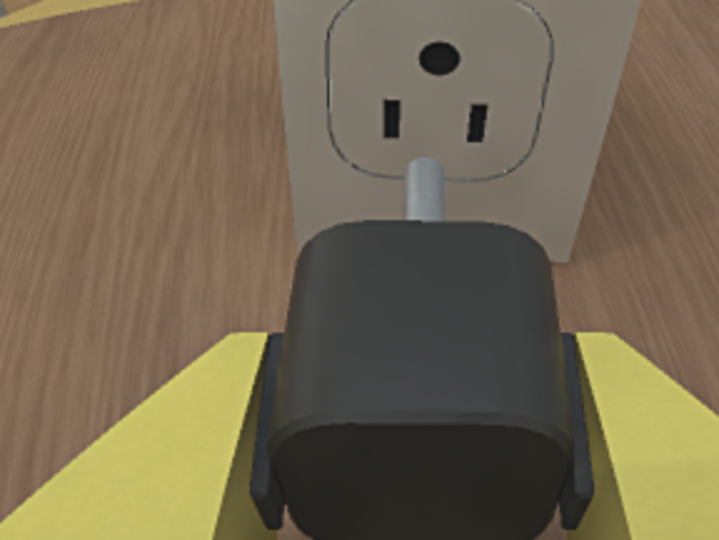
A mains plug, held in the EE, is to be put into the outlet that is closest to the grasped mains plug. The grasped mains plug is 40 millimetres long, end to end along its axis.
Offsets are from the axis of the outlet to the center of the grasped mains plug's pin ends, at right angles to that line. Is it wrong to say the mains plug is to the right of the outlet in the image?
Yes
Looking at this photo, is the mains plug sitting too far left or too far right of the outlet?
It's sitting too far left.
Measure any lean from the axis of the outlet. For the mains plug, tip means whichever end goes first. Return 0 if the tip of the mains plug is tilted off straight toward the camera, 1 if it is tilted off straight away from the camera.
1
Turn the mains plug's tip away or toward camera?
toward
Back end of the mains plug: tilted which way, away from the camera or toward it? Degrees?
Toward the camera, 2°
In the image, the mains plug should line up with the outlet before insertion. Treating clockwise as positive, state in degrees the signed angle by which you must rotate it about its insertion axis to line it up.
+3°
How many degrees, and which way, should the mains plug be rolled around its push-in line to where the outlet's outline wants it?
3° clockwise.
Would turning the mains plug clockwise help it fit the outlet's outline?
Yes.
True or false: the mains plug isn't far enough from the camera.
False
